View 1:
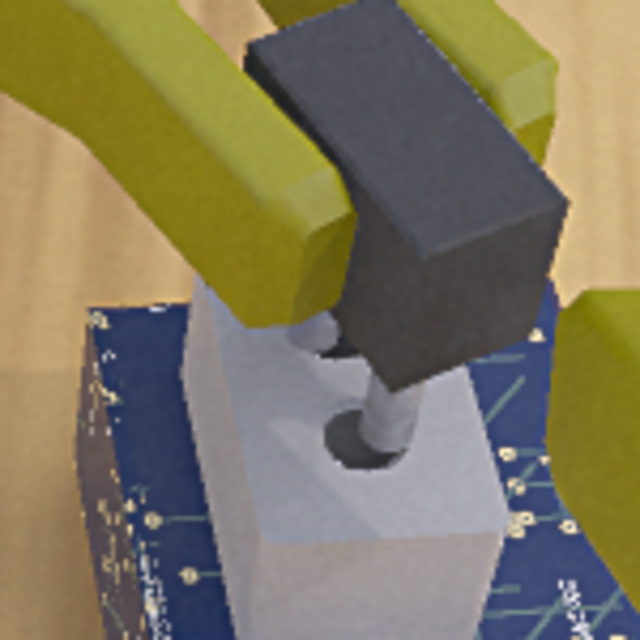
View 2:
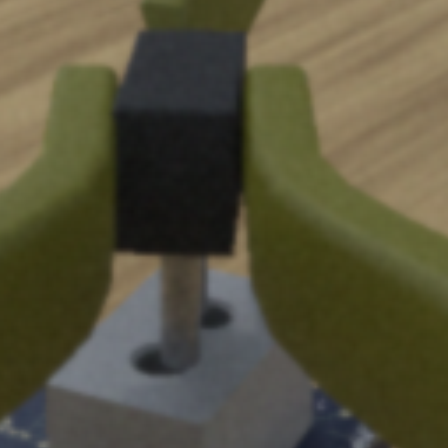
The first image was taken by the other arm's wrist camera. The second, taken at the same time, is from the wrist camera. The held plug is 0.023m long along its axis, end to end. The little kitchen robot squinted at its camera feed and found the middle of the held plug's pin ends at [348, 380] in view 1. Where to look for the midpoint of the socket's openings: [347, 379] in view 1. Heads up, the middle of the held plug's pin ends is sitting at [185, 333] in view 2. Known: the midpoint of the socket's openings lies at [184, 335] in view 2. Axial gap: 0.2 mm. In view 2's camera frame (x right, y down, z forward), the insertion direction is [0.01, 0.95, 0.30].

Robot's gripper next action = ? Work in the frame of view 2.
Turn the held plug 21 degrees clockwise, as seen from its back end. Then push it straight in.

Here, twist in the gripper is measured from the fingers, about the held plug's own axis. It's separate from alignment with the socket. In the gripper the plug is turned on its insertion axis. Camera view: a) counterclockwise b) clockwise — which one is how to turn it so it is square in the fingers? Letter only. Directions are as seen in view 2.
a
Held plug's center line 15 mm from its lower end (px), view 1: [382, 217]
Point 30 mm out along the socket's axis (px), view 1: [422, 30]
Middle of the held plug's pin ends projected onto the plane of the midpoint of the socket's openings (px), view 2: [185, 334]
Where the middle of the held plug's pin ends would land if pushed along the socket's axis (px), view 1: [348, 381]
